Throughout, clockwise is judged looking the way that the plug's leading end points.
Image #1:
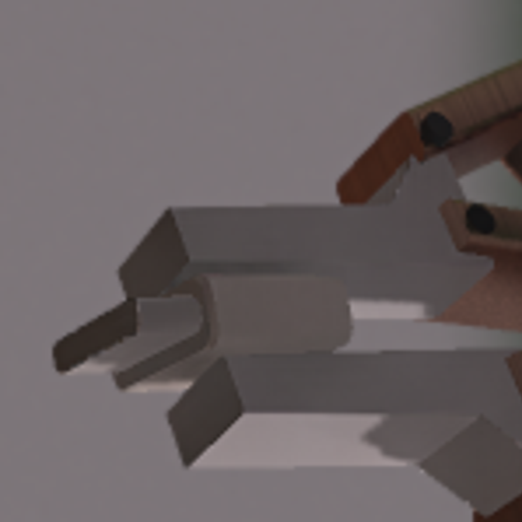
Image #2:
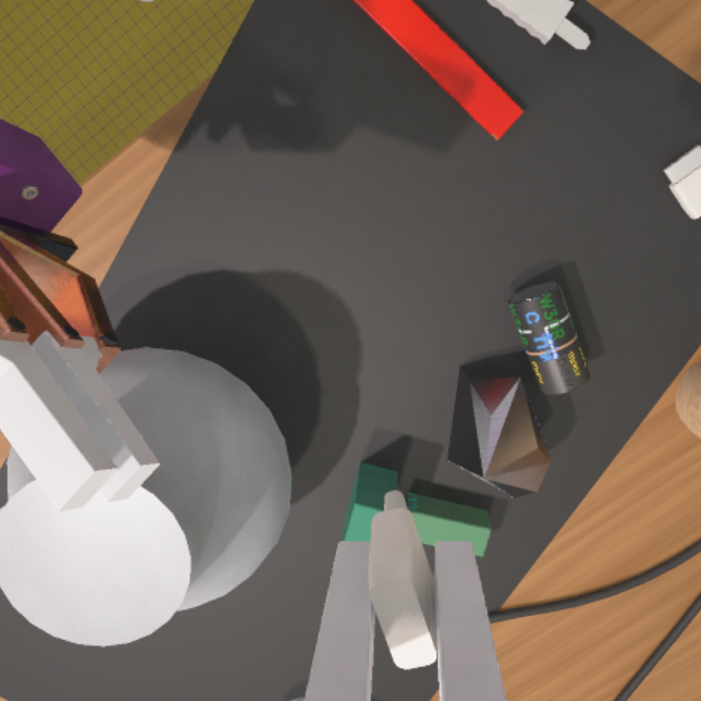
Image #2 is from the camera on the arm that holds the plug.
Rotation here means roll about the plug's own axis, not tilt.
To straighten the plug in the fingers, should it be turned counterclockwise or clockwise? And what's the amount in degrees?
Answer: 15.4° clockwise
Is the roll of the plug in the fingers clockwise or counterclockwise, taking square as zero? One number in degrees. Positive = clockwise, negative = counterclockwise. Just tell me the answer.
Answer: -15.4
